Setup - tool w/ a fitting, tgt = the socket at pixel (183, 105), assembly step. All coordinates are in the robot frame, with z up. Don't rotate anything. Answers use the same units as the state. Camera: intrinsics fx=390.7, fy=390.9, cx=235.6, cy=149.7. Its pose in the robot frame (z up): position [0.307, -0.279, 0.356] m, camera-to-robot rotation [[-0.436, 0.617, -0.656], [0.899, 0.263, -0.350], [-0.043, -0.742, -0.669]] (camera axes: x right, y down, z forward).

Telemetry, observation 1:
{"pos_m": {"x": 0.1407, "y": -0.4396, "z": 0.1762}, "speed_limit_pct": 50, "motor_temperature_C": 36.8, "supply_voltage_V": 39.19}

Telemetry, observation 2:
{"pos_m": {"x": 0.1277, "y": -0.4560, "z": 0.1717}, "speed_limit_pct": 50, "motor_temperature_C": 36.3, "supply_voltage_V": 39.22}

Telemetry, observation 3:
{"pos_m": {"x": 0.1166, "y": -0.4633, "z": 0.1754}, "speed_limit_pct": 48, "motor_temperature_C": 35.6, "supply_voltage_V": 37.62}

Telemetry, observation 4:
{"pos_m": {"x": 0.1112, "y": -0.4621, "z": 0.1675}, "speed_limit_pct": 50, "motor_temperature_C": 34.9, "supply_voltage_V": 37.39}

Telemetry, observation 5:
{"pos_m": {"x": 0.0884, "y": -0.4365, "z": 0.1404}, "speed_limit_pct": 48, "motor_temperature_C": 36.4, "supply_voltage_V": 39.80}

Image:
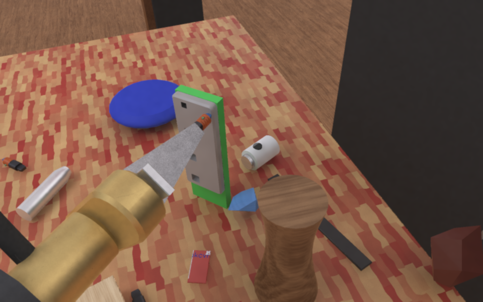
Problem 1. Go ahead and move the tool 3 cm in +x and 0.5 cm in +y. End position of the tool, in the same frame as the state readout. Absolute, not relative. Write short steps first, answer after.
Now at {"x": 0.0884, "y": -0.4365, "z": 0.1404}
Move by {"x": 0.0300, "y": 0.0050, "z": 0.0000}
x: 0.0884 + 0.0300 = 0.1184
y: -0.4365 + 0.0050 = -0.4315
z: 0.1404 + 0.0000 = 0.1404
Answer: {"x": 0.1184, "y": -0.4315, "z": 0.1404}
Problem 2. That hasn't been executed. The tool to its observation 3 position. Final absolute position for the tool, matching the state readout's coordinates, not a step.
{"x": 0.1166, "y": -0.4633, "z": 0.1754}
